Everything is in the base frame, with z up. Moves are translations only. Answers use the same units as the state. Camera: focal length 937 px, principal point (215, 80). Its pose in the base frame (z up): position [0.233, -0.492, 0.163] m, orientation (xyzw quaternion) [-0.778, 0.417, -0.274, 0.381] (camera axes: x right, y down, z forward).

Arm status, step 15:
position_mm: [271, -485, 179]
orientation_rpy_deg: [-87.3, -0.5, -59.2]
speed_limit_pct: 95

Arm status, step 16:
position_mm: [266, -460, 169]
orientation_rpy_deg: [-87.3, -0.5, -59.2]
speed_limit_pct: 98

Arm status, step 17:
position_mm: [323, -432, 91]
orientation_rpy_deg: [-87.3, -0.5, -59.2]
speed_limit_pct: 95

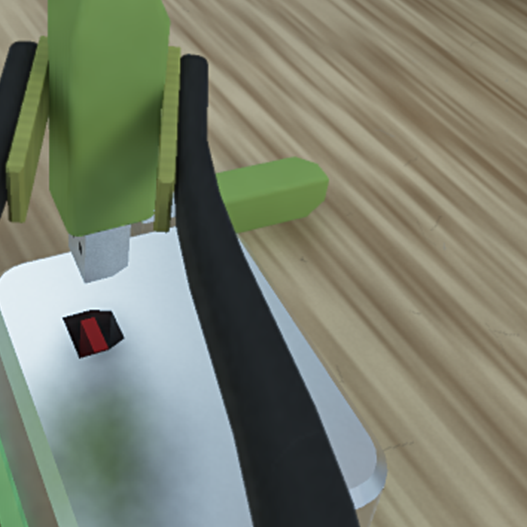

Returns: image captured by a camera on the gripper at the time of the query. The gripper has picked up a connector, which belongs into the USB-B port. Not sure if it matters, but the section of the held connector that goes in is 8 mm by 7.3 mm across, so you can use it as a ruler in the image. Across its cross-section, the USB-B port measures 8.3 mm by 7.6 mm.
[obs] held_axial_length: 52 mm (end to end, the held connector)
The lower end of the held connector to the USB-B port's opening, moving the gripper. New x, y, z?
[317, -436, 83]
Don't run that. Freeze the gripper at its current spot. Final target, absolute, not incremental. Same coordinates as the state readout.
[323, -432, 91]
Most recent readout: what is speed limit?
95%
